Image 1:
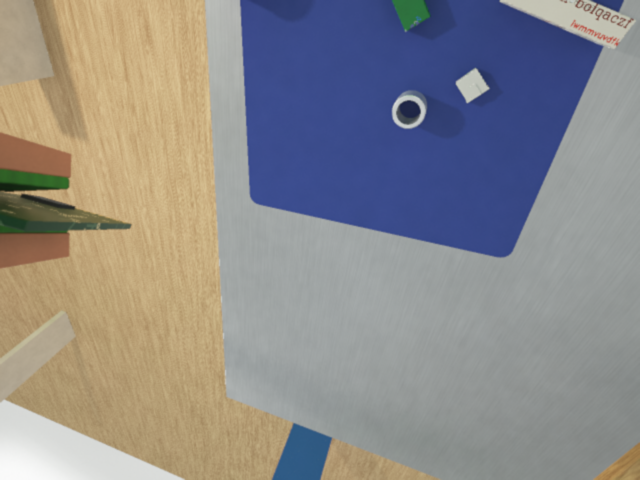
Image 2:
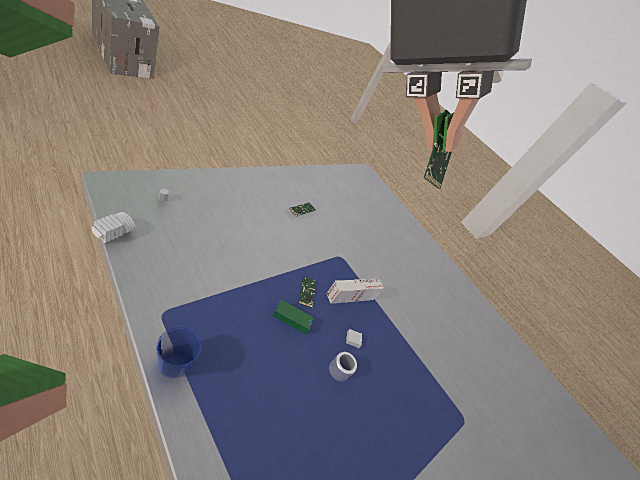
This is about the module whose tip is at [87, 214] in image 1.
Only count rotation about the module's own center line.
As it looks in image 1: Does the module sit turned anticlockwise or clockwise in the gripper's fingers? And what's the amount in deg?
16 degrees clockwise
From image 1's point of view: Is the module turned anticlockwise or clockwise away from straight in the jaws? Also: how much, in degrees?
16 degrees clockwise
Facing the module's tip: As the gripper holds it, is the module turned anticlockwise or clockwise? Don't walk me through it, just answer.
anticlockwise
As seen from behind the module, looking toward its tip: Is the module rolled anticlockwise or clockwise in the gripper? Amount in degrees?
16 degrees clockwise
